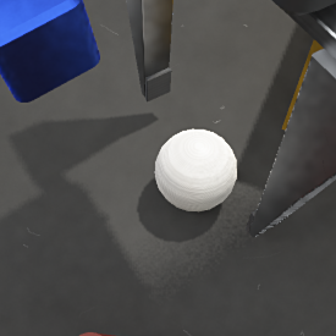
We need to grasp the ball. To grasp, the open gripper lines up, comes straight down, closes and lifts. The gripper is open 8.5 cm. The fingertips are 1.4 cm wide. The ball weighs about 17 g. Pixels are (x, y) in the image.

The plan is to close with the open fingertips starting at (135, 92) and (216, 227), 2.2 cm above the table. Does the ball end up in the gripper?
Yes
